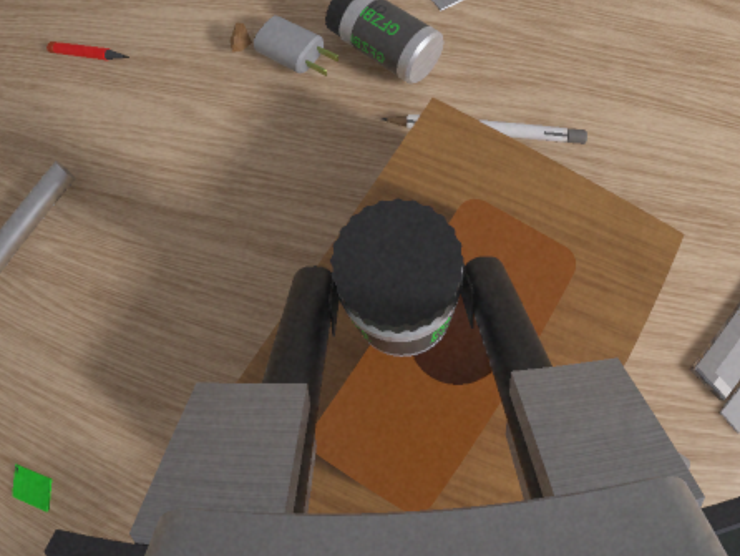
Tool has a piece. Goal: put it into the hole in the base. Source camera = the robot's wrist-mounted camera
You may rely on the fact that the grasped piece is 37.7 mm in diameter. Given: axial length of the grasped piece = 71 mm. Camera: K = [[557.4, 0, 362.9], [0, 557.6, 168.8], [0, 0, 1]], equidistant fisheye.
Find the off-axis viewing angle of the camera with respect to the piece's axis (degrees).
11
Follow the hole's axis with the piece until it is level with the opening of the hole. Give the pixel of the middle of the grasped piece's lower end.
[404, 311]
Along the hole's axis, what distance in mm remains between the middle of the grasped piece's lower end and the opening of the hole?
Unclear from nearly end-on: about 3 to 27 mm. A look from the side would settle it.
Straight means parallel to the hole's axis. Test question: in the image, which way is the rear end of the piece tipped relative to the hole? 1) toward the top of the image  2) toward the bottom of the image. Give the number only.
1
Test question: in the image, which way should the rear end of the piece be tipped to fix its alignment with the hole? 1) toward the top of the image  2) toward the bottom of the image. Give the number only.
2
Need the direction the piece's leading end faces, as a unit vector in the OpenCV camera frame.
[0.09, 0.42, 0.90]
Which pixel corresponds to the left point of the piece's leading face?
[359, 309]
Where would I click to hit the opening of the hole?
[458, 334]
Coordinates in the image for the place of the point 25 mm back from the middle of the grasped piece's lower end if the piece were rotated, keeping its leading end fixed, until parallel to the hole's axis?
[399, 298]
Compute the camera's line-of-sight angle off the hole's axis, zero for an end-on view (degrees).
6
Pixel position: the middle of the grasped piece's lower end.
[403, 309]
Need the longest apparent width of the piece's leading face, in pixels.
87
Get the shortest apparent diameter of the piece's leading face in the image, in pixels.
84
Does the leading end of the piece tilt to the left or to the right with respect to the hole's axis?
left
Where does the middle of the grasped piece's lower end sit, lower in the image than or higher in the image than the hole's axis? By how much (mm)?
10.0 mm higher
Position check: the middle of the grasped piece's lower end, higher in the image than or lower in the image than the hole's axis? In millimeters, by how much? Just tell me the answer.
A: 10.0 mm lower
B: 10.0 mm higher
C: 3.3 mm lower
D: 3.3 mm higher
B
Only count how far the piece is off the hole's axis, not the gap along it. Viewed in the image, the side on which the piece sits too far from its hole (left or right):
Left
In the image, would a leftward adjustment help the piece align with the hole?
No
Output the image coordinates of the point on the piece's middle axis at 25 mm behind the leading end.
[401, 295]
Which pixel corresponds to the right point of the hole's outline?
[509, 331]
